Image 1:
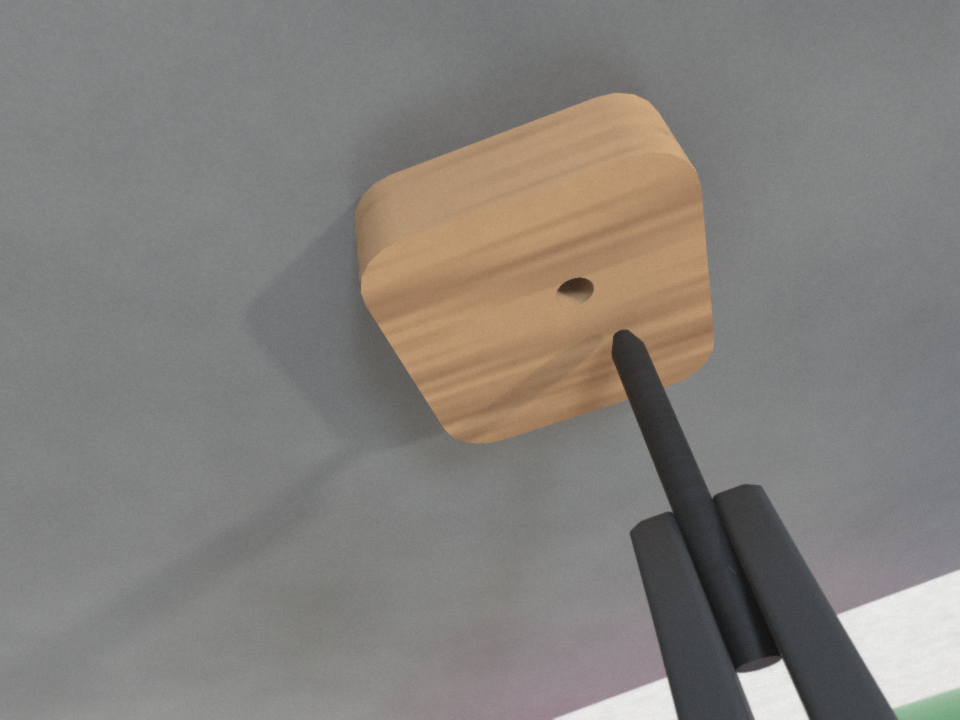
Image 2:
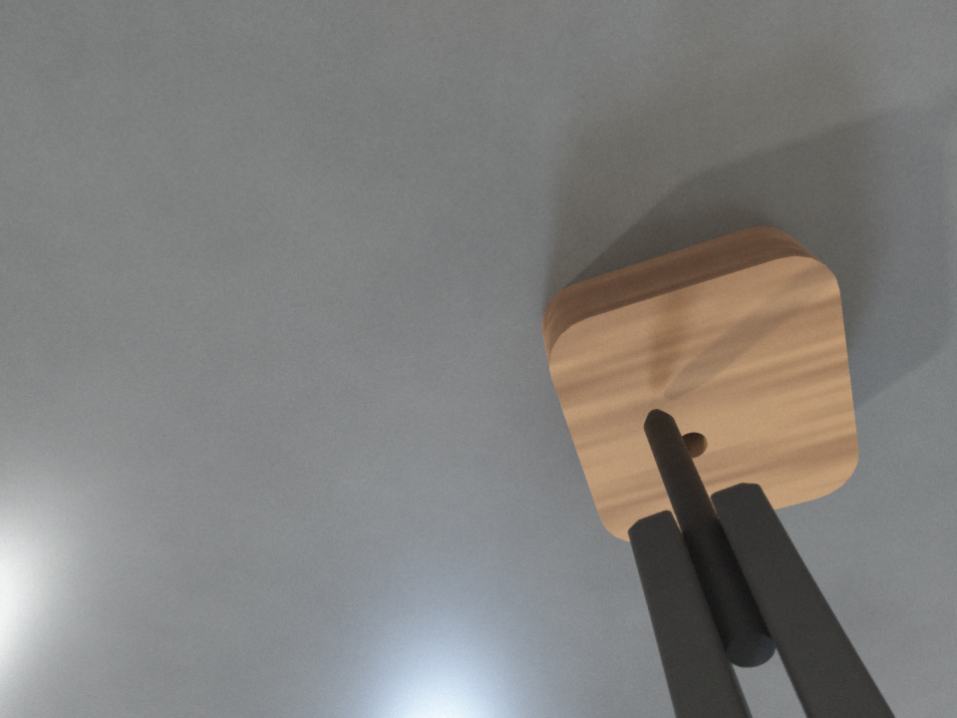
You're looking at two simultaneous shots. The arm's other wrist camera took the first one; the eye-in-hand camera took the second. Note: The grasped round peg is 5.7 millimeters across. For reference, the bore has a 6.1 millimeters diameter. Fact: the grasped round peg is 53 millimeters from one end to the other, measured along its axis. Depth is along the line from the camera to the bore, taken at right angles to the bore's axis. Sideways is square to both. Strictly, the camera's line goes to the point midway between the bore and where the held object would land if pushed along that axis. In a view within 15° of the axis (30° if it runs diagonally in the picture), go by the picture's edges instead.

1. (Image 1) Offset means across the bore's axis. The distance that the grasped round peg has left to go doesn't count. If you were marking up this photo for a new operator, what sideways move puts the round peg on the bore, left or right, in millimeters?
Left, 4.4 mm
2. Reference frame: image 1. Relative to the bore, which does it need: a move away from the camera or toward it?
toward
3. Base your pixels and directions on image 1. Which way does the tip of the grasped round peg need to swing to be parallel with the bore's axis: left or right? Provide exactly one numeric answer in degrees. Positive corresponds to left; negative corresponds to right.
0
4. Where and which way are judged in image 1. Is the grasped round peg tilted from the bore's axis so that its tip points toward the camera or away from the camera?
toward
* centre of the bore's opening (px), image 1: (574, 292)
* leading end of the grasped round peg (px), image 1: (621, 335)
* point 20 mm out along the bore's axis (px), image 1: (611, 390)
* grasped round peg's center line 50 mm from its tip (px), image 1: (747, 638)
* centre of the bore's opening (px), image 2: (691, 445)
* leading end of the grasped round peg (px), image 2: (655, 416)
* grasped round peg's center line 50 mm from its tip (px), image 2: (742, 629)
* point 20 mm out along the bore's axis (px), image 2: (723, 515)
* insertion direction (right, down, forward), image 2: [-0.01, -0.48, 0.88]
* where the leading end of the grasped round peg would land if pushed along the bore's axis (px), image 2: (652, 408)
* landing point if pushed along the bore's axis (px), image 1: (617, 324)
